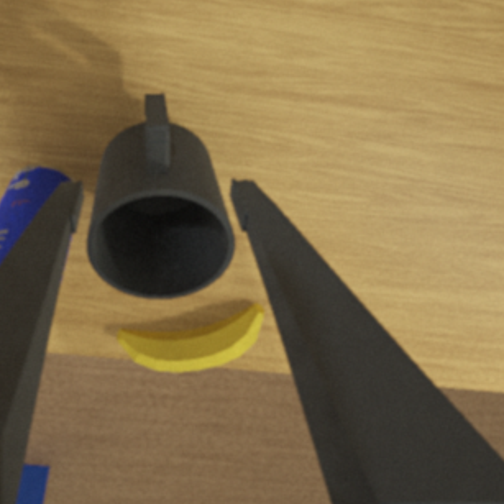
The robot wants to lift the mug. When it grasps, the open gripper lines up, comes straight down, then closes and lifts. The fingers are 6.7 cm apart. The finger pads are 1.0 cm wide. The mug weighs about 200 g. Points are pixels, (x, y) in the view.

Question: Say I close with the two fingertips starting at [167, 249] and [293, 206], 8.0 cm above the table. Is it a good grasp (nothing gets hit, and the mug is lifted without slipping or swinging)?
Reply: No
